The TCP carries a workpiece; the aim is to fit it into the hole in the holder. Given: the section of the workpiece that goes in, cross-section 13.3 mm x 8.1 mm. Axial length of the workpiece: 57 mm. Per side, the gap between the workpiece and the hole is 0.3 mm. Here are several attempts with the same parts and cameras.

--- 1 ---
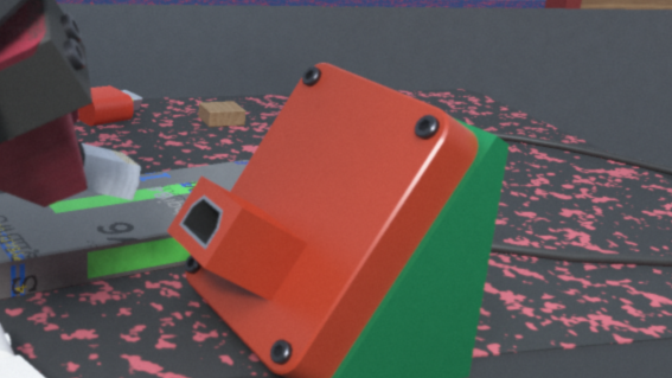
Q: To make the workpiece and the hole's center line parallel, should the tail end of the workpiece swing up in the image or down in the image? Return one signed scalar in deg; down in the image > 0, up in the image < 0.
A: -13.2
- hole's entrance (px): [202, 219]

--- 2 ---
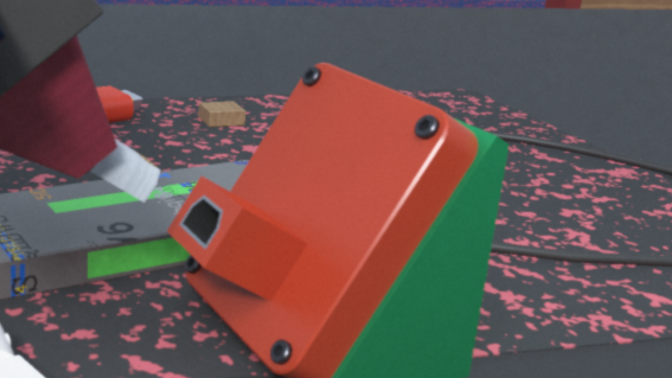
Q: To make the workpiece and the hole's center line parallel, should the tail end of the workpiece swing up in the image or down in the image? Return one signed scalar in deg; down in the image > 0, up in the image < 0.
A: 2.2
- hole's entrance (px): [202, 219]

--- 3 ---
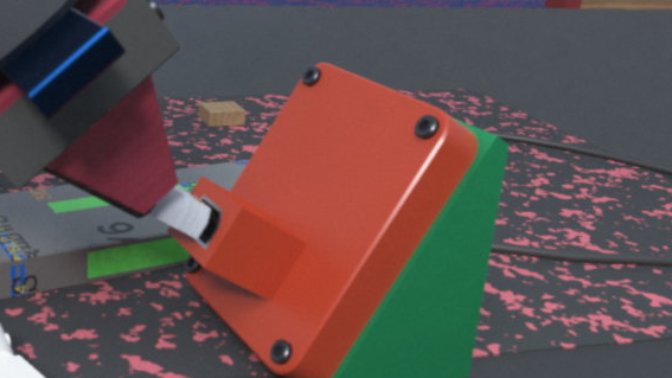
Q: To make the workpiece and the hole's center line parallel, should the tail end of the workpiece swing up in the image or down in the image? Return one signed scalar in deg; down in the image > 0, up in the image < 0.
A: 0.0
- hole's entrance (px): [202, 219]

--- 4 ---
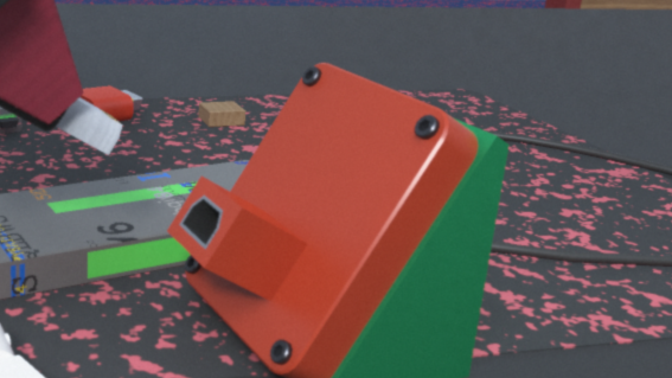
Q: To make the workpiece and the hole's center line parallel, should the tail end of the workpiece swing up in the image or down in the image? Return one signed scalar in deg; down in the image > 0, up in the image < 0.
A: 0.0
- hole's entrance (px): [202, 219]

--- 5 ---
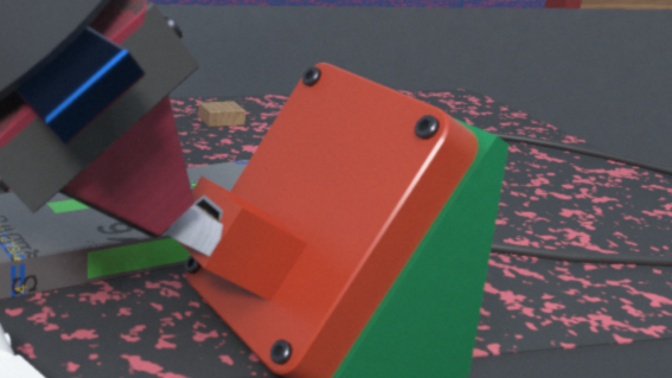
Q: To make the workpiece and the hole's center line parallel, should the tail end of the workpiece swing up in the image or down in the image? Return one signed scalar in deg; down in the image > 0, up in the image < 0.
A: -0.4
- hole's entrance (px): [202, 219]

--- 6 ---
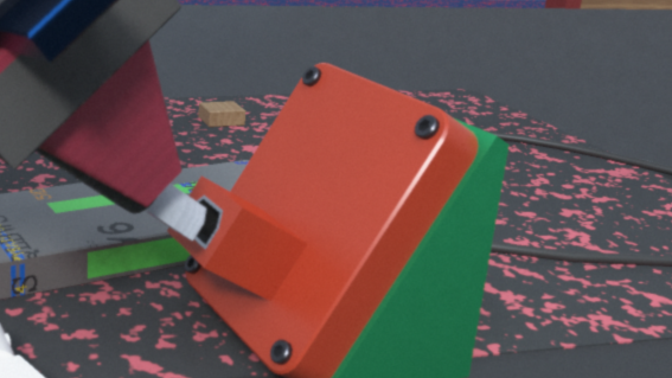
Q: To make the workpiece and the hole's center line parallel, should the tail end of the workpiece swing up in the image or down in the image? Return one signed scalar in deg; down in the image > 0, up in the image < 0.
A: 5.3
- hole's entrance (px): [202, 219]
